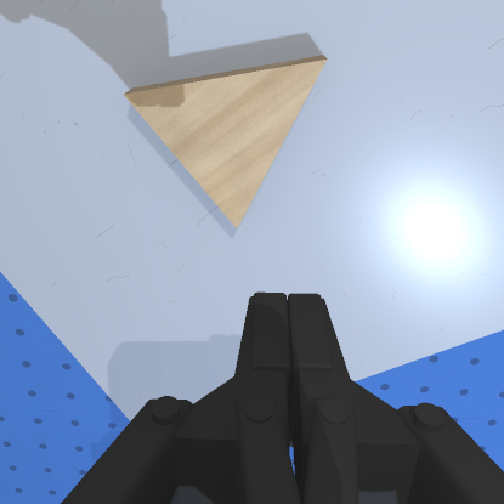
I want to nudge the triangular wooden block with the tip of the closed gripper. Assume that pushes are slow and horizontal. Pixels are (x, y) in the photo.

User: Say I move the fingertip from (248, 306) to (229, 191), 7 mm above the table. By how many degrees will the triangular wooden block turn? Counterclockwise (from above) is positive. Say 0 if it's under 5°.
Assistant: 0
